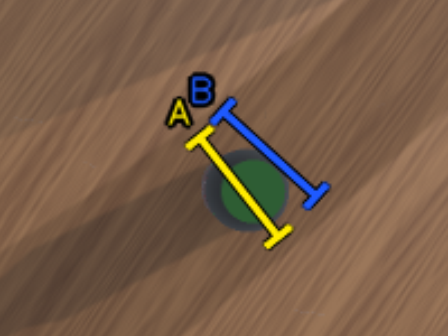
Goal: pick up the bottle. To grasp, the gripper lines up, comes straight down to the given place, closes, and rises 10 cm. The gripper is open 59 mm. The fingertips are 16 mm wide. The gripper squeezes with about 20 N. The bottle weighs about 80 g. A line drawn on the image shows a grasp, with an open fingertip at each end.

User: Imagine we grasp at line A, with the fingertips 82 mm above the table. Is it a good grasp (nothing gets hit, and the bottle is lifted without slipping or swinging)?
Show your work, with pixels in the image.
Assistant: Open fingertips: (199, 137) and (278, 236)
Way in: clear.
The fingers overlap it by 22 mm from their tips.
Width at the pads: 31 mm
Once gripped, the pads press on it about 25° from head-on.
Weight: about 80 g
Center of mass: (243, 189), 2 mm horizontally from the middle of where it's gripped
The pads can hold that.
Answer: Yes
